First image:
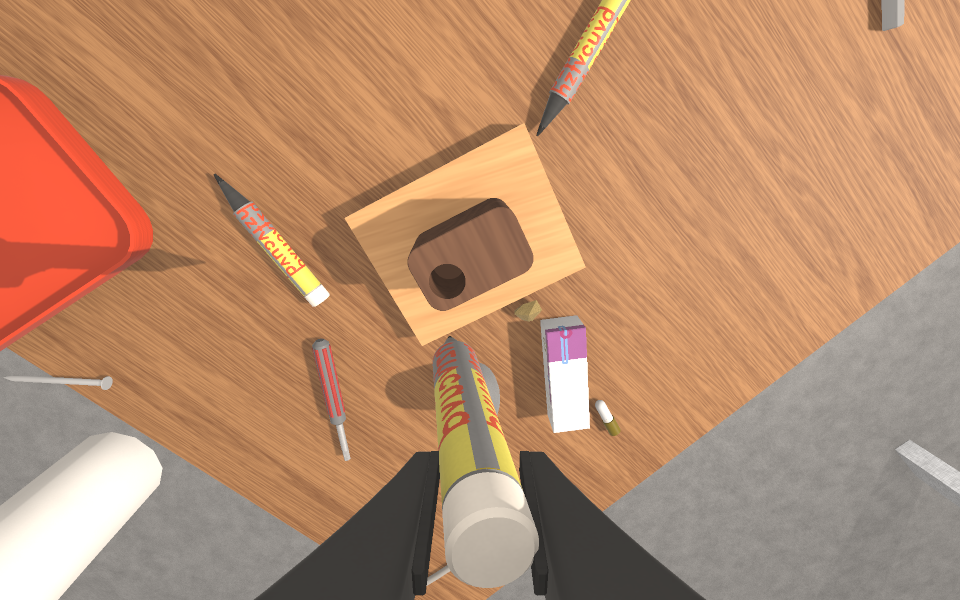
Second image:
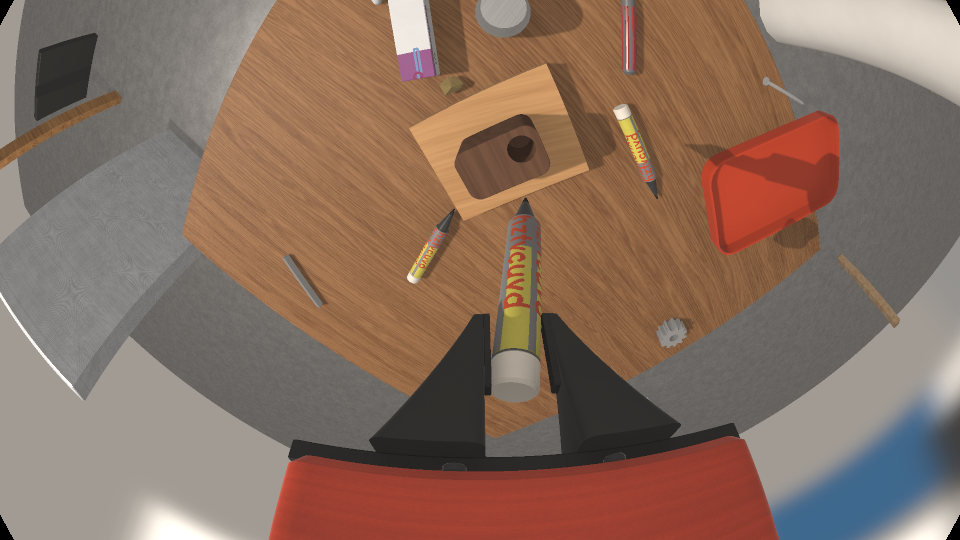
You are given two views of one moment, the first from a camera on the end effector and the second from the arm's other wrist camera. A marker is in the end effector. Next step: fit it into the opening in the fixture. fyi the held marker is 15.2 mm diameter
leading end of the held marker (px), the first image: [449, 337]
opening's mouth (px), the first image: [447, 281]
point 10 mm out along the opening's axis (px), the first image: [446, 286]
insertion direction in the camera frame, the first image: [-0.05, -0.33, 0.94]
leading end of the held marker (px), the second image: [525, 198]
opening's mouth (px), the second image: [521, 149]
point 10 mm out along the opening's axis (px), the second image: [522, 152]
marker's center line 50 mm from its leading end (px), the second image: [522, 260]
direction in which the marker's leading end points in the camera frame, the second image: [0.13, -0.67, 0.73]
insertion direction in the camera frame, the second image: [0.05, -0.60, 0.80]
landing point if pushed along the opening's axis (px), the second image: [517, 152]
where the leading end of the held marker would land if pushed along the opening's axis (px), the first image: [452, 277]
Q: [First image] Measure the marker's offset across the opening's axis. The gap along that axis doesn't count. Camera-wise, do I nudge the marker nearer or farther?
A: farther
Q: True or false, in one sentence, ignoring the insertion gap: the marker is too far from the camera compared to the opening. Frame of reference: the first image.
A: False, it is not too far from the camera.
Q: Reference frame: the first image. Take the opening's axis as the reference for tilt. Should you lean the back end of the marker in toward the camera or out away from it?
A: away
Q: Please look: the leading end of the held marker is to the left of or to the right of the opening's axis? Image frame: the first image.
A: right
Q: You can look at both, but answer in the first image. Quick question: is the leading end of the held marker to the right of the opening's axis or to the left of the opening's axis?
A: right
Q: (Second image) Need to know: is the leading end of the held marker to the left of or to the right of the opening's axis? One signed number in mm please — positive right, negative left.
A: -3.9
